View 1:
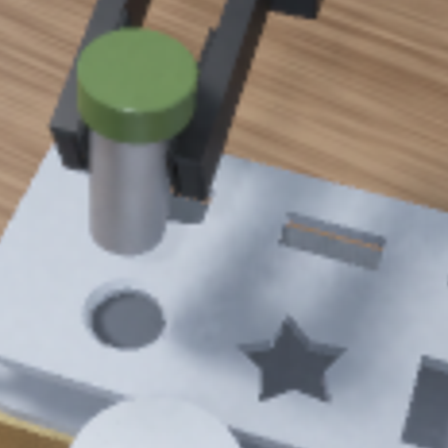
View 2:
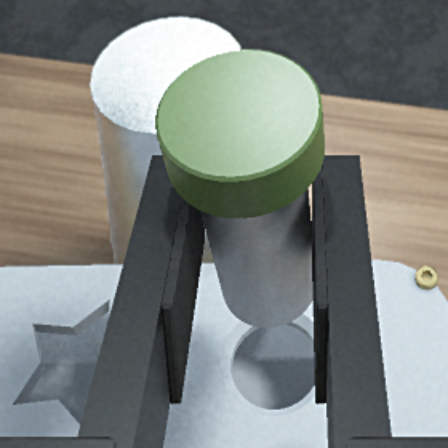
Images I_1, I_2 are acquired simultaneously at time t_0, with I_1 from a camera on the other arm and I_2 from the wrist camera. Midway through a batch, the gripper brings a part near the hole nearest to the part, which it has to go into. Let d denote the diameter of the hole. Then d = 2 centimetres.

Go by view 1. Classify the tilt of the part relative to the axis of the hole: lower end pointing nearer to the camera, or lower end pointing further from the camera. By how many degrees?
1° further
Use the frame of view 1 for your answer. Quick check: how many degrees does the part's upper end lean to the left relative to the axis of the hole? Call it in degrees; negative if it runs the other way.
-2
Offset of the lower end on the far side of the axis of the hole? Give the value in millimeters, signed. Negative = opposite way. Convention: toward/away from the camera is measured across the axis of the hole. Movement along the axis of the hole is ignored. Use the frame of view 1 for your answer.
0.3
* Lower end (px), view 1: (127, 225)
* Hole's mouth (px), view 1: (128, 314)
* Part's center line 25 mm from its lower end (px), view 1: (131, 155)
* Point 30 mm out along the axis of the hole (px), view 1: (130, 240)
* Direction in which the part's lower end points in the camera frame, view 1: [-0.05, 0.63, 0.78]
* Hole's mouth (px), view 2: (274, 358)
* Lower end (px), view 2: (269, 280)
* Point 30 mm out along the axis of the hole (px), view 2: (266, 293)
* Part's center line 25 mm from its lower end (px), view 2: (256, 208)
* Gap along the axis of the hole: 35.1 mm
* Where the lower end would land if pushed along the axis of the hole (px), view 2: (278, 359)
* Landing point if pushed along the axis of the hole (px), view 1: (124, 312)
